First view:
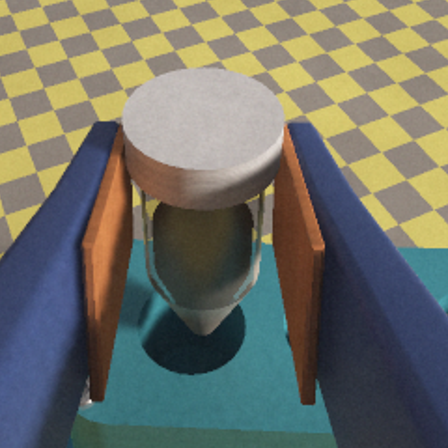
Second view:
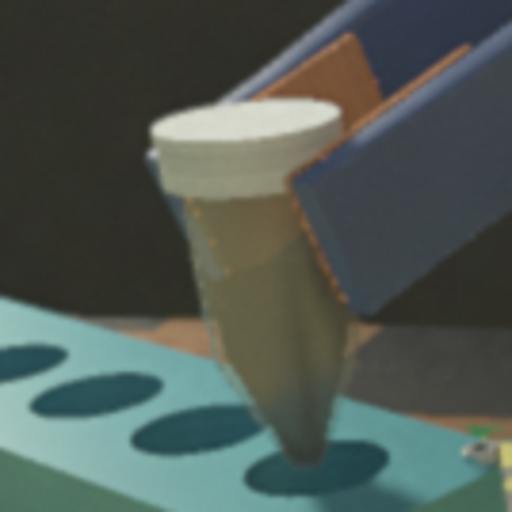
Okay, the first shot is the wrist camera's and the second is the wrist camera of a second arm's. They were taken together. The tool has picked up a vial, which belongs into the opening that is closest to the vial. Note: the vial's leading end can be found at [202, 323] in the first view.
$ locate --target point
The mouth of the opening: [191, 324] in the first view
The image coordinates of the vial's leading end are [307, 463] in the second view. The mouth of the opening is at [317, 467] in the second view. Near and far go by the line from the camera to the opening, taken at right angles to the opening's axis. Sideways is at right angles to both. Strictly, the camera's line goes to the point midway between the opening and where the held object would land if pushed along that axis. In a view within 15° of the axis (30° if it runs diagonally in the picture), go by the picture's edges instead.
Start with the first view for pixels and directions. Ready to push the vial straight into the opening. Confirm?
Not yet. Move the vial 2.3 mm to the left. Then guide it straight in.
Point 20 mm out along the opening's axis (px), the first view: [190, 262]
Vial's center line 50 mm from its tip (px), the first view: [202, 147]
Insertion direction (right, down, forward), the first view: [0.01, 0.82, 0.58]
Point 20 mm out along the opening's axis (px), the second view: [297, 353]
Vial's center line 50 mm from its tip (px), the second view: [255, 167]
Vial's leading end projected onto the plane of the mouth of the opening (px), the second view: [307, 464]
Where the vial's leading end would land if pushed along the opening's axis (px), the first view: [202, 324]

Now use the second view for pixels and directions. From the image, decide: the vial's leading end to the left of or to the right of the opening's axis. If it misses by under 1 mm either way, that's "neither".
Left
